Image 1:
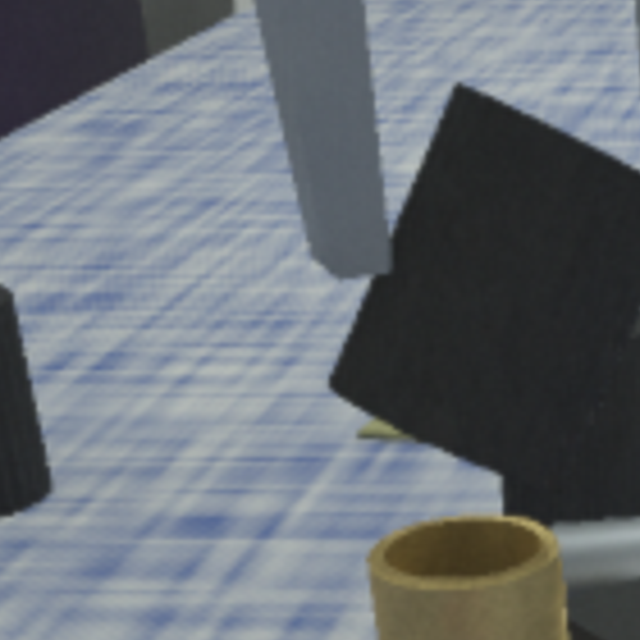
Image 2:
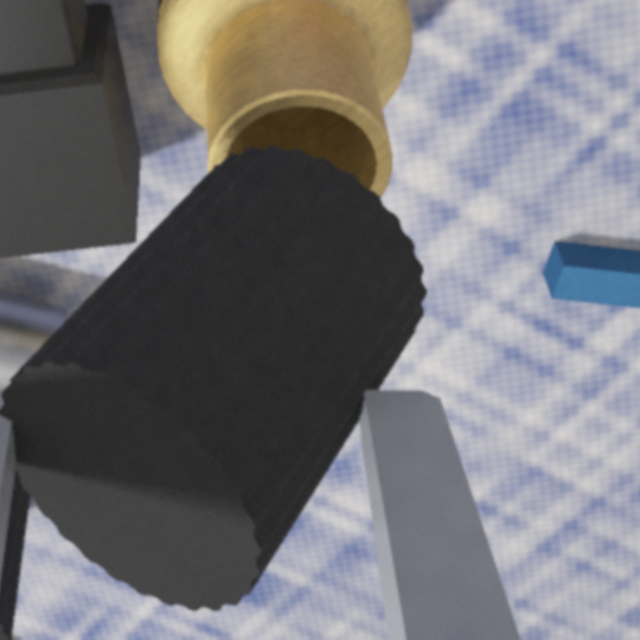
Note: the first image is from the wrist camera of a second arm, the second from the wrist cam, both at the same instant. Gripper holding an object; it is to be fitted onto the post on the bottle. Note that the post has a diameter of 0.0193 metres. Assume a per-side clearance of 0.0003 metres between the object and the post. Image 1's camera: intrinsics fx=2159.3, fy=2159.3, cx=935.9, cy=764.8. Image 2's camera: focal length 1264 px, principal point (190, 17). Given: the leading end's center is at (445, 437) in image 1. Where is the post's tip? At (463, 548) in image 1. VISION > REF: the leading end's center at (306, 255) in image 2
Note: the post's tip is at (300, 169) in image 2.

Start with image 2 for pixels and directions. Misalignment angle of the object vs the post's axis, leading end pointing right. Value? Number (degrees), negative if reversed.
31
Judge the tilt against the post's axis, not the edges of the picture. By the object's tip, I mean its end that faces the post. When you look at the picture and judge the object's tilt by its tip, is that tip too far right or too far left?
The tip is too far right.
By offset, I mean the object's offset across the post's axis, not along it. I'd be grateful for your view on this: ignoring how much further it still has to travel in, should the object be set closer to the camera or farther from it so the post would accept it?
closer
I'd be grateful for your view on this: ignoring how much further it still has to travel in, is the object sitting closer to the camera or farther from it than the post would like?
farther
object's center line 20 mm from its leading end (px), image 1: (527, 252)
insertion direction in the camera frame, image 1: [0.00, 0.88, 0.48]
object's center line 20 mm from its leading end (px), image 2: (199, 391)
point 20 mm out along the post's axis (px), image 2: (317, 303)
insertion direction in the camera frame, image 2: [0.00, -0.50, 0.86]
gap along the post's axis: 11.2 mm
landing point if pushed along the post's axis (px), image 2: (298, 184)
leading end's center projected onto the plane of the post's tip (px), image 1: (458, 541)
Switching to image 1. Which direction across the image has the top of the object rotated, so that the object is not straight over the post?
Right
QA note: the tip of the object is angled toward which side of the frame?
Left
